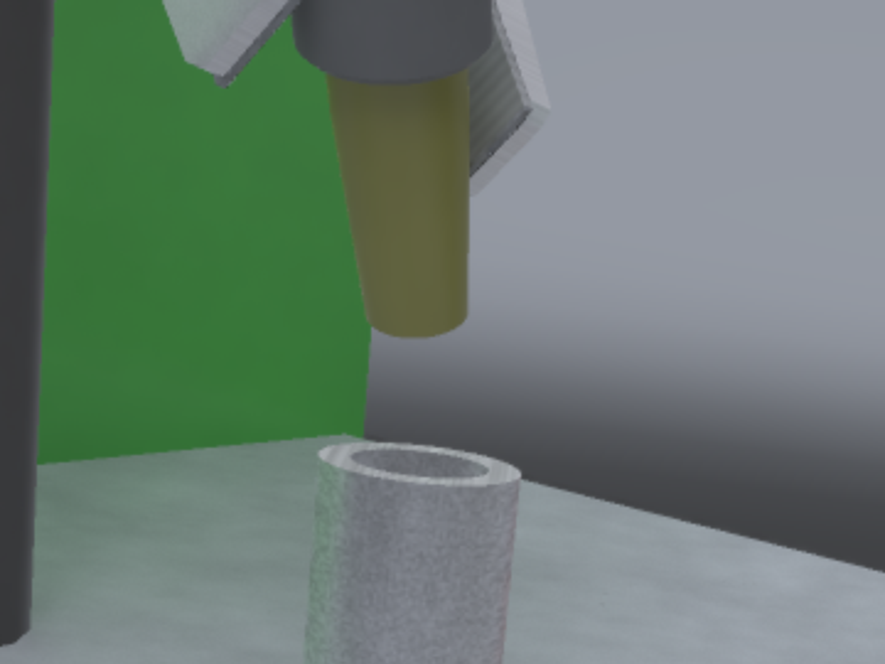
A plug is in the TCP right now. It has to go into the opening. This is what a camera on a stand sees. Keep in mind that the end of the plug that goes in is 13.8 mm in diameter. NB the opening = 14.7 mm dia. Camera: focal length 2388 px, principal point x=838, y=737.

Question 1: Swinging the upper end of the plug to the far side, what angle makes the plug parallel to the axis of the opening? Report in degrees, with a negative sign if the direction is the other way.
+23
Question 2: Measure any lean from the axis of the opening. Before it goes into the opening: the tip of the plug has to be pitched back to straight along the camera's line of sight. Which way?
Toward the lens
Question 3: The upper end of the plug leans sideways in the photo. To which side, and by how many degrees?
Left, 8°
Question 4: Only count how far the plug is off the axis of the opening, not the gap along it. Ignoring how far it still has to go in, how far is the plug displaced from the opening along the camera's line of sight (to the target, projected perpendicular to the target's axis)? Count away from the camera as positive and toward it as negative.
+2.3 mm
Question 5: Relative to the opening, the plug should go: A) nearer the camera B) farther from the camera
A
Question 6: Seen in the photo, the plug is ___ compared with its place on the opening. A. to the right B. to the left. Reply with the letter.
B
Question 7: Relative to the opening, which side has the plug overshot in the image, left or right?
Left
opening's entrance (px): x=420, y=463
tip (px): x=417, y=312
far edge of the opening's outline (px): x=421, y=451
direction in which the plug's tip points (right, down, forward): [-0.04, 0.76, 0.65]
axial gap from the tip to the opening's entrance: 15.7 mm
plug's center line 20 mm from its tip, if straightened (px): x=433, y=119
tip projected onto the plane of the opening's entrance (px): x=404, y=458
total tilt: 25°
